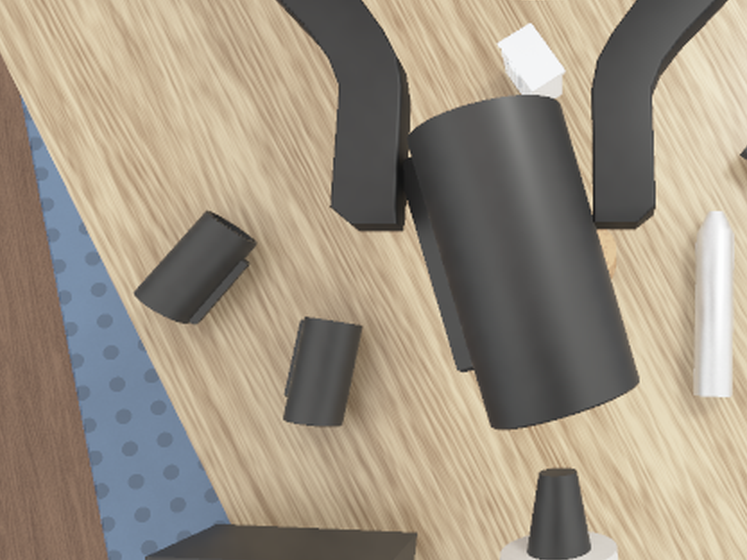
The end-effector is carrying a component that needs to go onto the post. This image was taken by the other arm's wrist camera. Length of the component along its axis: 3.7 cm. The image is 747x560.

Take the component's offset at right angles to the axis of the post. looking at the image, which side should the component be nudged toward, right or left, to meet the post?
left

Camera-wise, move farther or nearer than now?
Nearer

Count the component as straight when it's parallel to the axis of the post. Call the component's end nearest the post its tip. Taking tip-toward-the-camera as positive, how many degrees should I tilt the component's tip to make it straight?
2.2 degrees

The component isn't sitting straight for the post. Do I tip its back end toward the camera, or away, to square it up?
Away

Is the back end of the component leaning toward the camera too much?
Yes

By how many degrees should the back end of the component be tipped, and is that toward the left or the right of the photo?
15.1°, toward the right.

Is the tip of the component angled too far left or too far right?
Too far right
